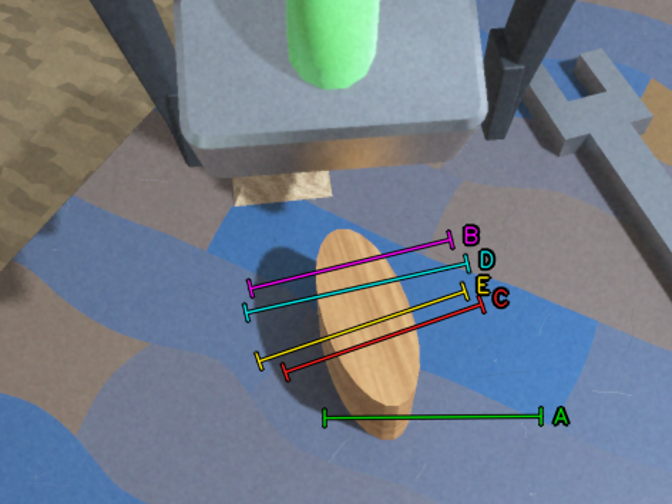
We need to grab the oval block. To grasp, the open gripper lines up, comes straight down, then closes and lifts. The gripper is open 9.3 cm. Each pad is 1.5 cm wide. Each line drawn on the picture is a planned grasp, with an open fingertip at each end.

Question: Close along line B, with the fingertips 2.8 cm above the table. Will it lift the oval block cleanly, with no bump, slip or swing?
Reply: Yes
